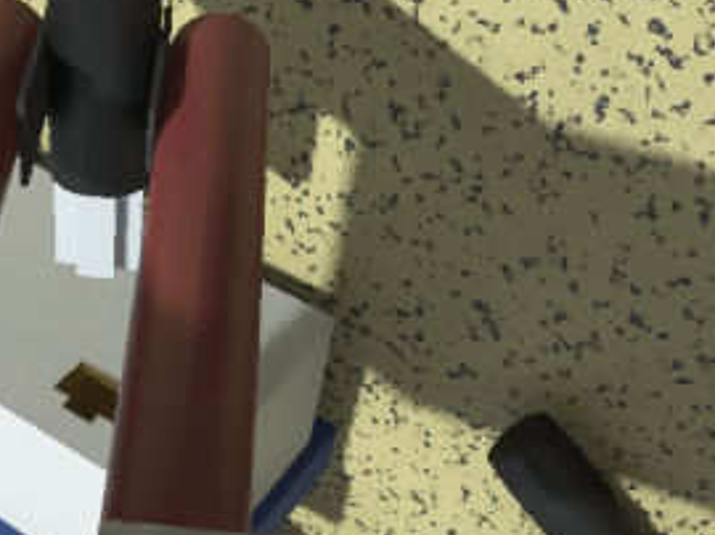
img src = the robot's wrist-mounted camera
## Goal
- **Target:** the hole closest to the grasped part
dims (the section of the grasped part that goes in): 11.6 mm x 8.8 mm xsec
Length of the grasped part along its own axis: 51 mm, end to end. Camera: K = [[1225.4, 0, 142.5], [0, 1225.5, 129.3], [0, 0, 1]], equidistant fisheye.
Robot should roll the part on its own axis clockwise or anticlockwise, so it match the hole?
clockwise
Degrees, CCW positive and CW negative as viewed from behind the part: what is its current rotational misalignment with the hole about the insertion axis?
30°
